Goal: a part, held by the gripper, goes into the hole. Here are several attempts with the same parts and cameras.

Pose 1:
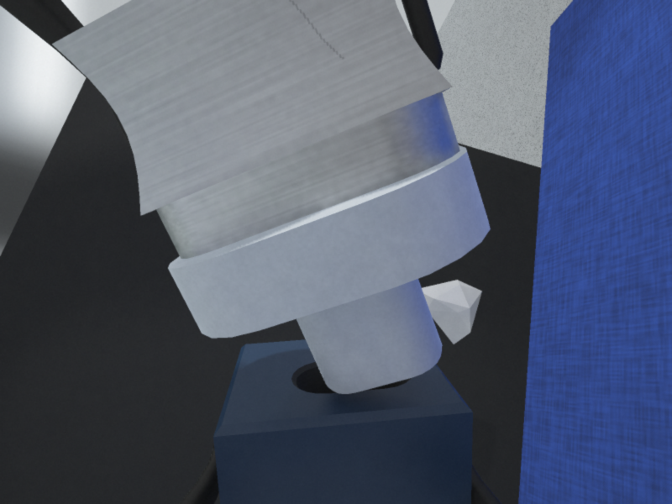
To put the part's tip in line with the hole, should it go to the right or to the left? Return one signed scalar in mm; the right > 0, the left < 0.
-7
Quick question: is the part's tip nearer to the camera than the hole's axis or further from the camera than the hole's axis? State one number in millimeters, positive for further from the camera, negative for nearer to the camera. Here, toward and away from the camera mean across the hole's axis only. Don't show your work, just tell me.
-8
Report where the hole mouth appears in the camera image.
(352, 373)

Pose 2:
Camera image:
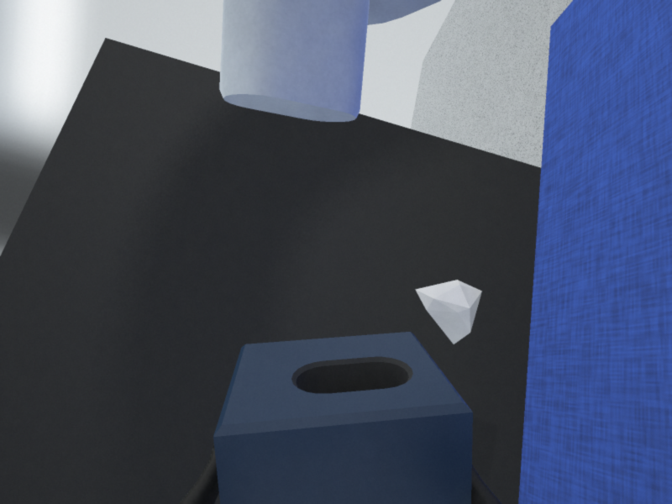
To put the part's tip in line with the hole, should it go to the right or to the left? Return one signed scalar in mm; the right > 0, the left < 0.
10
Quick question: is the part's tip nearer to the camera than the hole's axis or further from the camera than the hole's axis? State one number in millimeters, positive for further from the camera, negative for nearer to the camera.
-14
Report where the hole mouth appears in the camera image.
(352, 373)

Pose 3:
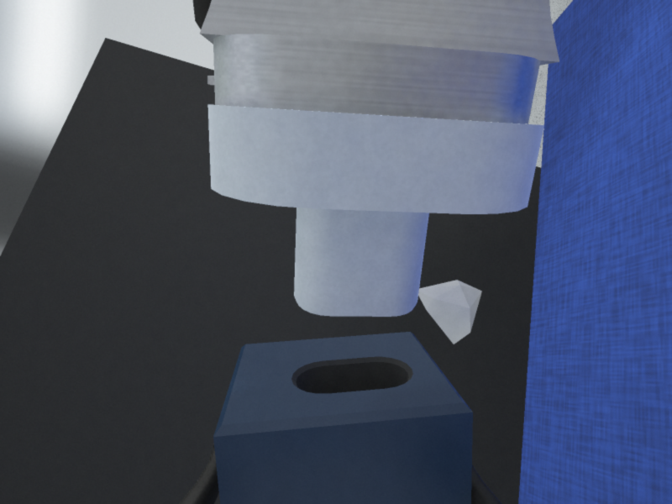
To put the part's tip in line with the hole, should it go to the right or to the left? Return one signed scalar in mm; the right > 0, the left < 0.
-1
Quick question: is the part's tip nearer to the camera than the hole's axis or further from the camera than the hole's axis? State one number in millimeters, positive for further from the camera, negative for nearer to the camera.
-6
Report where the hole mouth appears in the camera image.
(352, 373)

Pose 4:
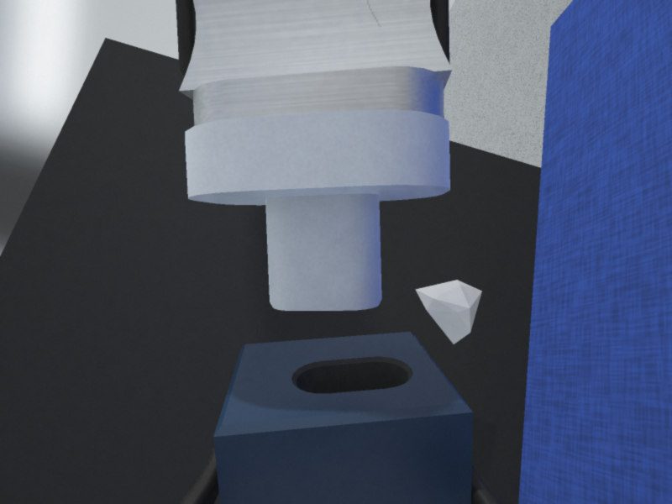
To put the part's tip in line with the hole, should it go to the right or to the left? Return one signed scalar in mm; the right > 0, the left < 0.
6
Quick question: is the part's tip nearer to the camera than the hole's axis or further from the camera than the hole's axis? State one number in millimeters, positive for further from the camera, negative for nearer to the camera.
2
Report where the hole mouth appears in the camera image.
(352, 373)

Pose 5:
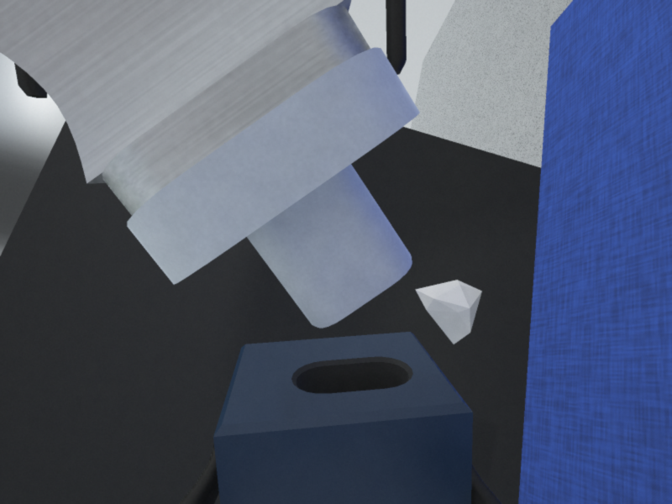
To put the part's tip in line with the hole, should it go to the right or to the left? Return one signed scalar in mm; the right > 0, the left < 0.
-3
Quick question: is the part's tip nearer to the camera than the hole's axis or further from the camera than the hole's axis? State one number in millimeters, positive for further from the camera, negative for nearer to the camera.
-4
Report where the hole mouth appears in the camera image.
(352, 373)

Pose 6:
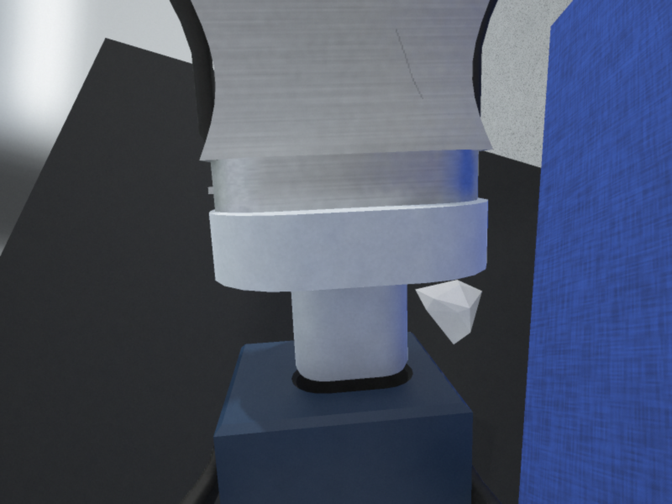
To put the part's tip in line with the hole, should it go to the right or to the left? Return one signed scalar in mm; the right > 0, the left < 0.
0
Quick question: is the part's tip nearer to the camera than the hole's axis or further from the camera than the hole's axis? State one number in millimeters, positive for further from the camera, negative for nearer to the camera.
0
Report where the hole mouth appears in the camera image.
(352, 373)

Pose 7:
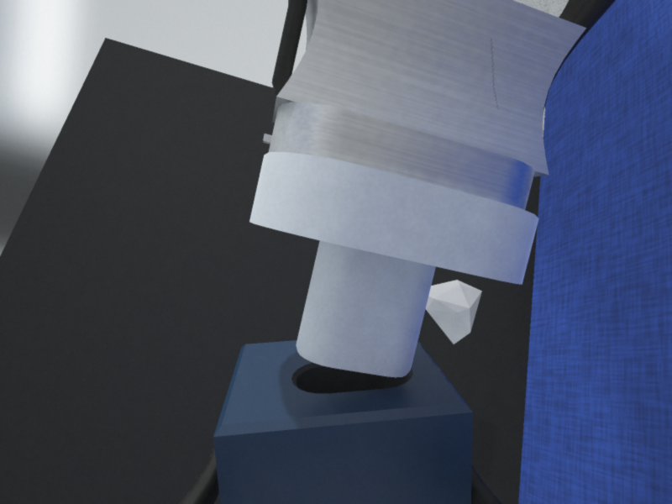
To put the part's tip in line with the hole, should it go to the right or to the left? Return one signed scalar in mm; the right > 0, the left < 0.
0
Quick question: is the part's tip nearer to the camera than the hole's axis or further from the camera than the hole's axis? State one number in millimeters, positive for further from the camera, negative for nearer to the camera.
-6
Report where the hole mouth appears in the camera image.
(352, 373)

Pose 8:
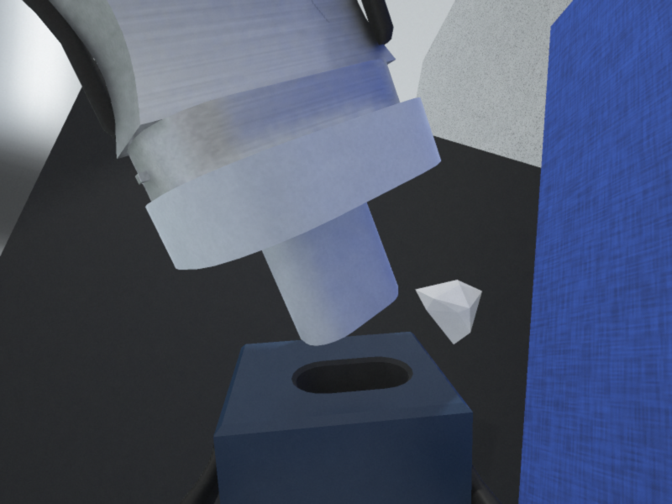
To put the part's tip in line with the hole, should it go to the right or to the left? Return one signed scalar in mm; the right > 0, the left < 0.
-1
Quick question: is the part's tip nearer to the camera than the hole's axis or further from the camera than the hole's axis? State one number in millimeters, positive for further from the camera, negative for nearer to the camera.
-3
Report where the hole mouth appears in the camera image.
(352, 373)
